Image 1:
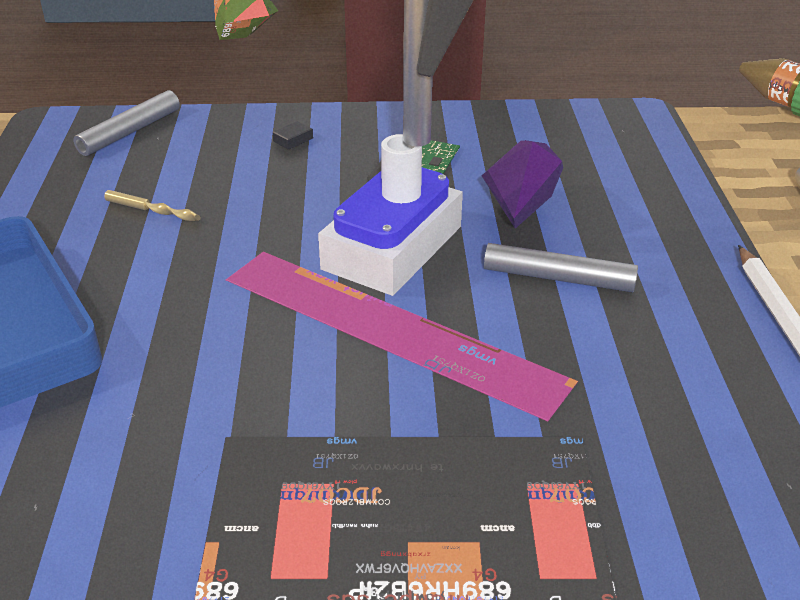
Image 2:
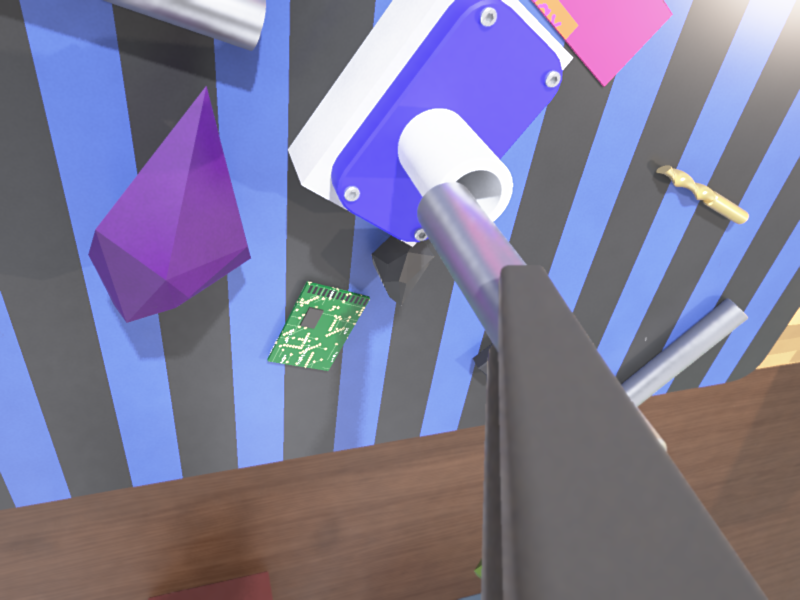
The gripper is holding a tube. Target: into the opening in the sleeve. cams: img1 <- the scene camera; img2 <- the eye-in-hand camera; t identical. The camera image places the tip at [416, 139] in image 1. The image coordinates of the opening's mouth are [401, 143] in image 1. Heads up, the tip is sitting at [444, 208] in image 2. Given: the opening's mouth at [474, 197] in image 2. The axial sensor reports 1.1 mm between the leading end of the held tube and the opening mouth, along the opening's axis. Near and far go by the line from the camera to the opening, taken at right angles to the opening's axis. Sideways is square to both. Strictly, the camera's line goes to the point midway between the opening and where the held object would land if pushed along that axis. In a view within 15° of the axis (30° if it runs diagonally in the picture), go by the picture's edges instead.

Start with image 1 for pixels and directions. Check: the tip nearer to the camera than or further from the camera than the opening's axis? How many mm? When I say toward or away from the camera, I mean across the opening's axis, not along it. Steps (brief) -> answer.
Image 1: tip at [416, 139], opening at [401, 143]
Image 2: tip at [444, 208], opening at [474, 197]
Let g be the gap along the axis, d the offset away from image 1's camera, and s the offset to the right in image 1
s ≈ 7.8 mm
In image 1 it looks 2.1 mm out along the axis: 0.88 g + 0.48 d = 2.1
In image 2 it looks -7.1 mm across the axis (right is positive): -0.72 d - 0.69 s = -7.1
Solving: g = 1.1 mm, d = 2.4 mm
So: 2.4 mm further
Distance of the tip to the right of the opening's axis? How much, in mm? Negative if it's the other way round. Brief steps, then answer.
Tip at [416, 139], opening at [401, 143]
Gap along the axis ≈ 1.1 mm
Pushed straight in, it lands at [416, 141]
Its miss has a component of 15.2 px to the right
Scale that way ≈ 1.94 px/mm
Offset = 15.2 / 1.94 = 7.8 mm
So: 7.8
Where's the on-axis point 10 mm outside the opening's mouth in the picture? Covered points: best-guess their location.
[401, 126]
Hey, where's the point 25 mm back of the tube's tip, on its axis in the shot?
[417, 94]
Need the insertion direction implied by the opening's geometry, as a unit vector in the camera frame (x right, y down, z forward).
[0.00, 0.79, 0.62]
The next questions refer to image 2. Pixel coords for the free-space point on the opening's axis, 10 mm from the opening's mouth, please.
[490, 218]
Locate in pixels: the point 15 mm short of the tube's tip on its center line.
[468, 242]
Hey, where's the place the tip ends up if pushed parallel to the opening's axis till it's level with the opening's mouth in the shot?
[443, 205]
